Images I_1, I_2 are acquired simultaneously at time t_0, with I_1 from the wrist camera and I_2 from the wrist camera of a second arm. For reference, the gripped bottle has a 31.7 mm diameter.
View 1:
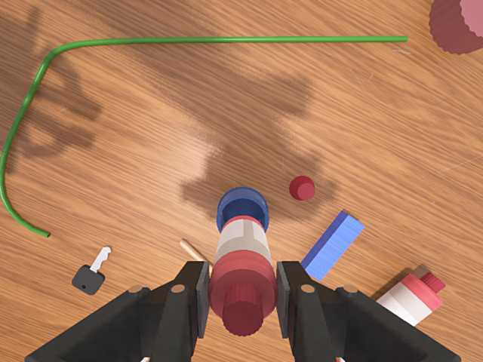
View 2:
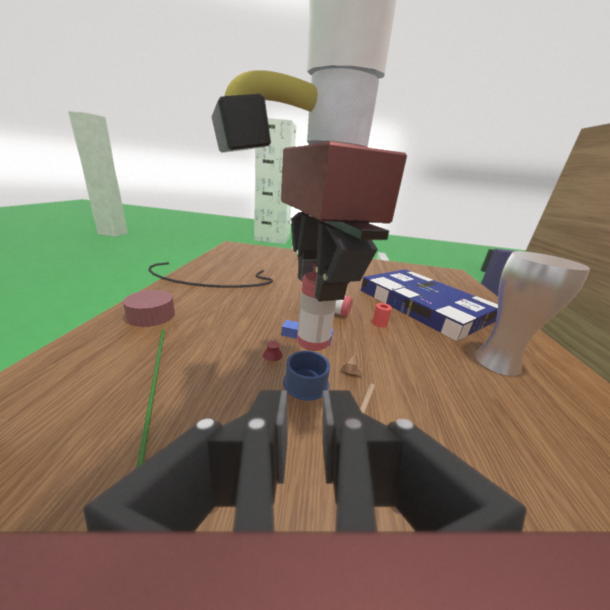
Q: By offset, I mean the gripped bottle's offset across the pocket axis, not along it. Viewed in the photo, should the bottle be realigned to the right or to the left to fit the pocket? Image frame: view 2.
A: Left

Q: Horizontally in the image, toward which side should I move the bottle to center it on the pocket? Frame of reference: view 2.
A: The left.

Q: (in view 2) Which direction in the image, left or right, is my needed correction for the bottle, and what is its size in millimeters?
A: Left, 1.9 mm
